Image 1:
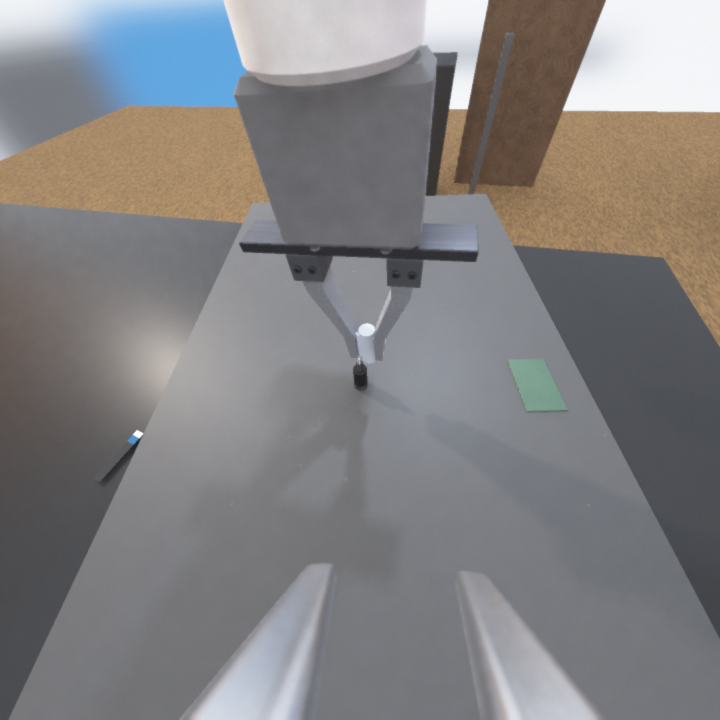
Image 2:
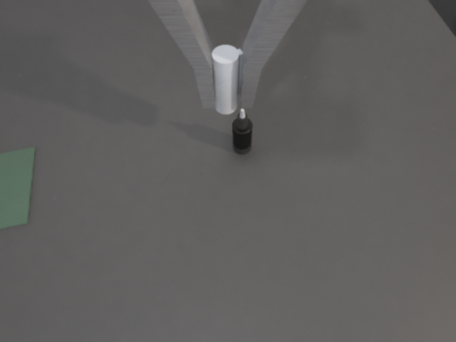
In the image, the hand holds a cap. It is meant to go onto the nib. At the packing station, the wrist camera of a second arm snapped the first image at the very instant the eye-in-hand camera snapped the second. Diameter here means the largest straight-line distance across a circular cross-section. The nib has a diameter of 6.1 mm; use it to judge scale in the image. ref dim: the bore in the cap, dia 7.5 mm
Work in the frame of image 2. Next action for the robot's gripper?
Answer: Swing the cap's top 2 degrees left and 3 degrees toward the camera, pivoting on its bottom. Shift the cap 8.6 mm right. Then slide it straight on.
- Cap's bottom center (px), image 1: (369, 357)
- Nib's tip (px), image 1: (359, 358)
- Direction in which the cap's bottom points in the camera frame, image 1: [0.09, 0.57, 0.82]
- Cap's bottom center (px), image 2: (225, 106)
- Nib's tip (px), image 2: (242, 110)
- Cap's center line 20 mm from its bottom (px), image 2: (225, 77)
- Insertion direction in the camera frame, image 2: [0.04, 0.43, 0.90]
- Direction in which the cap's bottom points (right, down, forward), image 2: [0.00, 0.47, 0.89]
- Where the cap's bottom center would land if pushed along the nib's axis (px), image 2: (226, 110)
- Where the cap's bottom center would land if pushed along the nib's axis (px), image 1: (369, 360)
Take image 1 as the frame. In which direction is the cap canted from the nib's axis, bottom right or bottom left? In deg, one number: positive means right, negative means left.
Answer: +3
